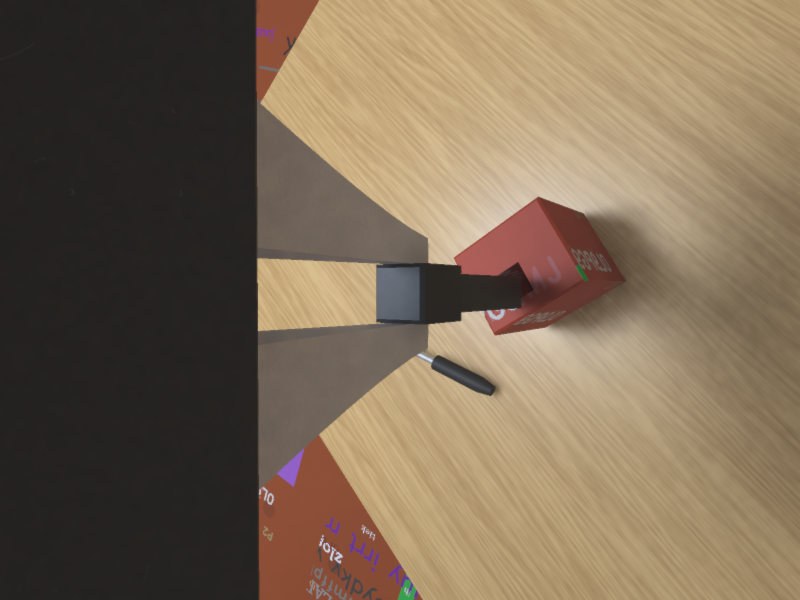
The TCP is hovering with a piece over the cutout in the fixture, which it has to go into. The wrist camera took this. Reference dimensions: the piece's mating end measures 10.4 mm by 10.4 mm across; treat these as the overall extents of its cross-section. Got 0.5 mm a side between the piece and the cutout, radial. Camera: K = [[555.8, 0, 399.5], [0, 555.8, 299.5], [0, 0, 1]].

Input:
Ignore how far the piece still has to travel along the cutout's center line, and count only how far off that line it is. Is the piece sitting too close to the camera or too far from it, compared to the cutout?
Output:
Too close
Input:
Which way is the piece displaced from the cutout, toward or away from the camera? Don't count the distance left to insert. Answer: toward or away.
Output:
toward
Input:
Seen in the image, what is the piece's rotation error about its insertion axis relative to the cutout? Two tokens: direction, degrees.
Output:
clockwise 31
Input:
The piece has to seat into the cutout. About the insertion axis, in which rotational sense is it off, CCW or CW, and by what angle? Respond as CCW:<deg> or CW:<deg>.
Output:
CW:31
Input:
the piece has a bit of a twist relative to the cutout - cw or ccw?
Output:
cw
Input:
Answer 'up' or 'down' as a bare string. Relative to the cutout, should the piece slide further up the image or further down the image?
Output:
up
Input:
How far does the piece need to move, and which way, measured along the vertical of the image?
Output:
2.8 mm toward the top
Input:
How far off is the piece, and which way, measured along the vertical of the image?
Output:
2.8 mm toward the bottom
